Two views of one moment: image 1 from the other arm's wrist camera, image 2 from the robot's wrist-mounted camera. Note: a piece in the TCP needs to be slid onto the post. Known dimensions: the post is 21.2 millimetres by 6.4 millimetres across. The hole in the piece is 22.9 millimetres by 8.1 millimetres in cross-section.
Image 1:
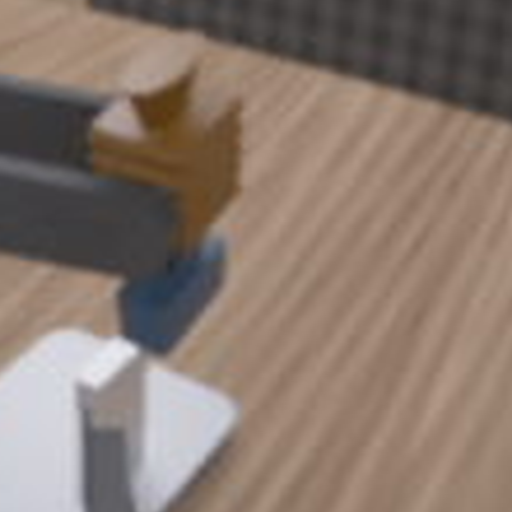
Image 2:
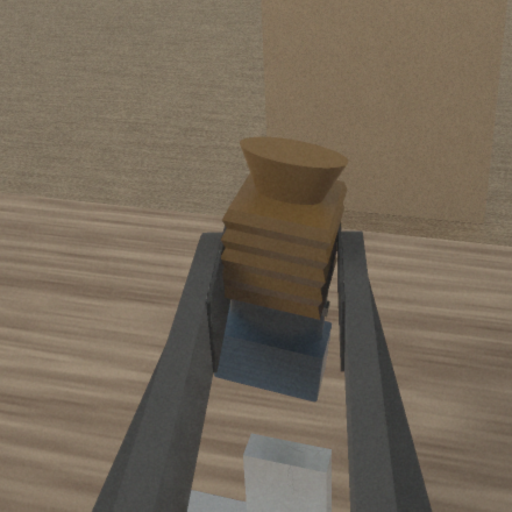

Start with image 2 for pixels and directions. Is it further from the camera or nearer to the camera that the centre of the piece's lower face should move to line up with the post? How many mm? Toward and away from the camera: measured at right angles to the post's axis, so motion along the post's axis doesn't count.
13.1 mm nearer
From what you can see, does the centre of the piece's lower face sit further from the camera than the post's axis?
Yes
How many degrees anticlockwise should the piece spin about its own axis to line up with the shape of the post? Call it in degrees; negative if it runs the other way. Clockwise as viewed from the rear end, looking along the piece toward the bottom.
-1
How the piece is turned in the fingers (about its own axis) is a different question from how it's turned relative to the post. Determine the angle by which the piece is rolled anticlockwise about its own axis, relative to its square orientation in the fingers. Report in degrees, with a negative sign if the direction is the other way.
-12
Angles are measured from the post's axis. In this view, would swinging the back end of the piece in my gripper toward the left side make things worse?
No
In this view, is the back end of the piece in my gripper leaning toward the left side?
No
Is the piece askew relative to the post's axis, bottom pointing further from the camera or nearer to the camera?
Further
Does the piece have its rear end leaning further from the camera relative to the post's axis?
No
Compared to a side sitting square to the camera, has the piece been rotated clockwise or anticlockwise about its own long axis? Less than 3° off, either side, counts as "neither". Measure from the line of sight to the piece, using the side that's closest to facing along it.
Clockwise
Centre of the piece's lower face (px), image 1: (173,313)
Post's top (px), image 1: (112,356)
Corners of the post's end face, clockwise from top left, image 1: (74,376), (126,327), (149,337), (97,387)
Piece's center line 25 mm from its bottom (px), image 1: (170,227)
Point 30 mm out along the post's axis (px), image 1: (113,252)
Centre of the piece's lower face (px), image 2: (270,371)
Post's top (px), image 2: (287,452)
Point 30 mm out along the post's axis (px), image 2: (284,359)
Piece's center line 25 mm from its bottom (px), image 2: (278,296)
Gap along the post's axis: 13.4 mm
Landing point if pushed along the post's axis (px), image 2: (272,409)
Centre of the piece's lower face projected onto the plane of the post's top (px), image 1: (171,357)
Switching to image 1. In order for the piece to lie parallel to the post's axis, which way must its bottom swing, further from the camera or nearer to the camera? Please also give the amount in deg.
6° nearer
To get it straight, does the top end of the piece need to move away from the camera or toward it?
Away
